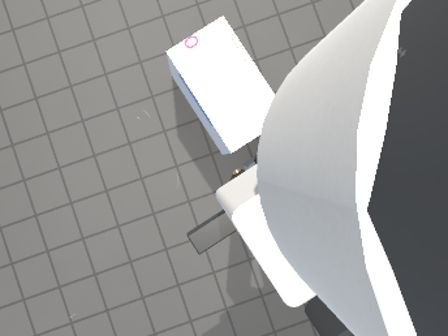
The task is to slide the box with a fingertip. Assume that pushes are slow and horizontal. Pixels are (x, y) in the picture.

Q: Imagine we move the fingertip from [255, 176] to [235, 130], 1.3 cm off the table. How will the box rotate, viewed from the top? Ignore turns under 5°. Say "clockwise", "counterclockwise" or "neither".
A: neither
